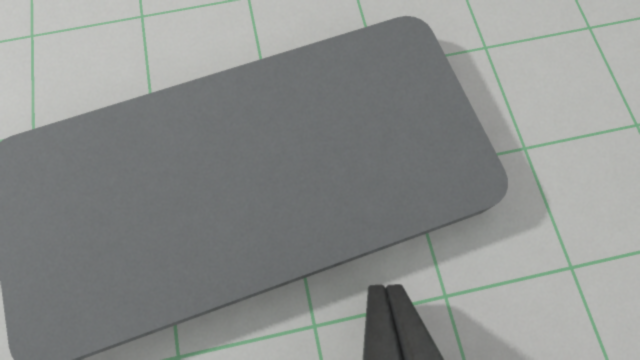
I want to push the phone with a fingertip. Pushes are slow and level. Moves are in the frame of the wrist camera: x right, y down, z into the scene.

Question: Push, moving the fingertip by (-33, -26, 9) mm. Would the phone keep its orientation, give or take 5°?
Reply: Yes.

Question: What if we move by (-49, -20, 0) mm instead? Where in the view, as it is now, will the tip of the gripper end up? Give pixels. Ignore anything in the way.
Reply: (201, 228)

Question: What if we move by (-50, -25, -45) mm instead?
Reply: (122, 224)
